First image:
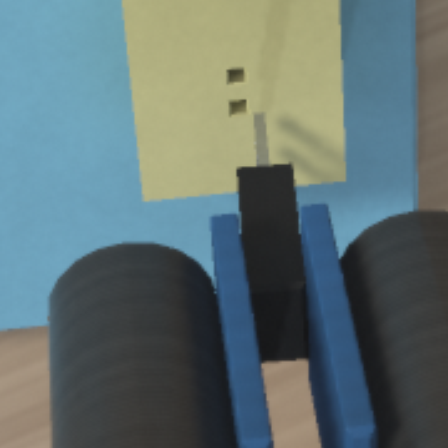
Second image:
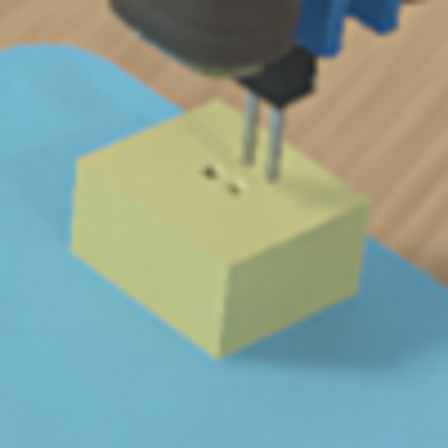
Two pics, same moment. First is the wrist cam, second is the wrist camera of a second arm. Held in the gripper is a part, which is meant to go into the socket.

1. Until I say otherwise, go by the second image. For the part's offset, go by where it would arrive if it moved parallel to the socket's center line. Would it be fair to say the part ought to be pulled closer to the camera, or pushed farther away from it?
pushed
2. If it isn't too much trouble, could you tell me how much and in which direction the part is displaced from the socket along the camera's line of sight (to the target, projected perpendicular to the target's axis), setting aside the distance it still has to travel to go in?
0.8 mm toward the camera
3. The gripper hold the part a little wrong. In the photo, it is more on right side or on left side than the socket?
Right side
